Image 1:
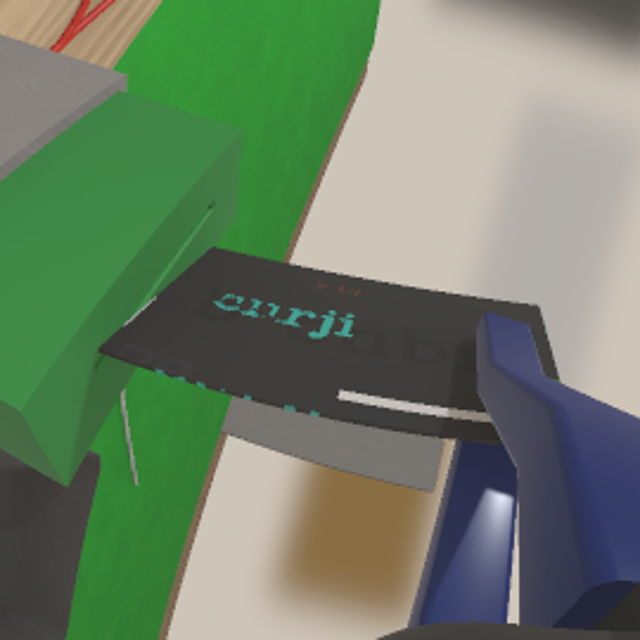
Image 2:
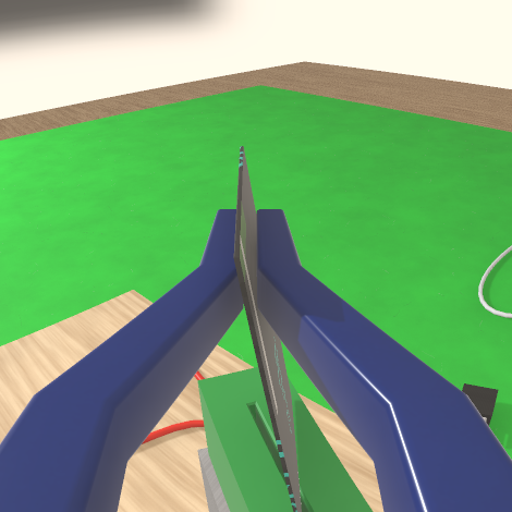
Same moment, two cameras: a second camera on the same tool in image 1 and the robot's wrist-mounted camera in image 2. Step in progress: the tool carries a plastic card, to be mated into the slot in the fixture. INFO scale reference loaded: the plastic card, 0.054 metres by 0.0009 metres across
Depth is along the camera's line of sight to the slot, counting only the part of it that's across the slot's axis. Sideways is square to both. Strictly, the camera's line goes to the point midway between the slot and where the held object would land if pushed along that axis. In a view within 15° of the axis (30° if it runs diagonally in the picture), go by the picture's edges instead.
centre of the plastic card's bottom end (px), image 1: [163, 290]
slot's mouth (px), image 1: [160, 276]
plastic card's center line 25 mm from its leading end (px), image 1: [267, 317]
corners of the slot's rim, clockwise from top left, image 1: [212, 203], [212, 210], [98, 371], [96, 365]
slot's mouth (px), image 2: [282, 464]
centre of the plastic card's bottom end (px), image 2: [295, 460]
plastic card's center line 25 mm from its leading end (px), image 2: [283, 403]
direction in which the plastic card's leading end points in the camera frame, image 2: [0.17, 0.95, 0.26]
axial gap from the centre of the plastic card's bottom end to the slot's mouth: 0.6 mm
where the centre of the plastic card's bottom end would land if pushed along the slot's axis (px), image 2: [295, 461]
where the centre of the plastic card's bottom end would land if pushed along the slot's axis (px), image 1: [161, 289]
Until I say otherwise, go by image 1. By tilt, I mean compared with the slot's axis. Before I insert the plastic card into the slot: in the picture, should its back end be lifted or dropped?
Dropped
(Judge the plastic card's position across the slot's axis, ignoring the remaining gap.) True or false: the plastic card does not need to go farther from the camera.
True
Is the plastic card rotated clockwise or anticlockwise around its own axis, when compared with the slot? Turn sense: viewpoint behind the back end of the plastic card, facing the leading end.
clockwise
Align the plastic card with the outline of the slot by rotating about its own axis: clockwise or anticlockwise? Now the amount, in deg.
18 deg anticlockwise
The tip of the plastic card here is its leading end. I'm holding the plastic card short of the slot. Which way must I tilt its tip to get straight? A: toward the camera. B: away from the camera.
A
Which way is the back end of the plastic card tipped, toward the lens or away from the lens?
Toward the lens
